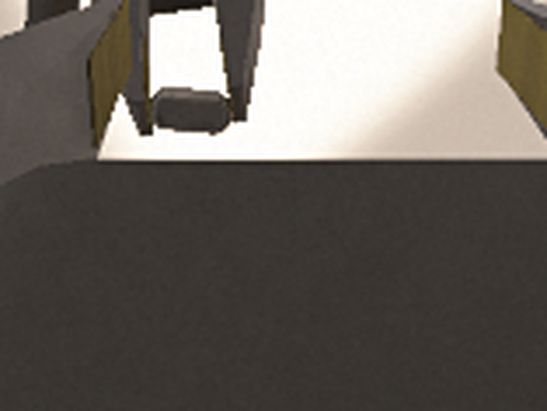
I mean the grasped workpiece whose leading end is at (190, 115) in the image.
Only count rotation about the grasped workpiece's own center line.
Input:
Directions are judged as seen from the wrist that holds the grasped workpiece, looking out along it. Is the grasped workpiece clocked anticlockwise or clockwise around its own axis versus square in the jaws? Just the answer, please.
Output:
anticlockwise
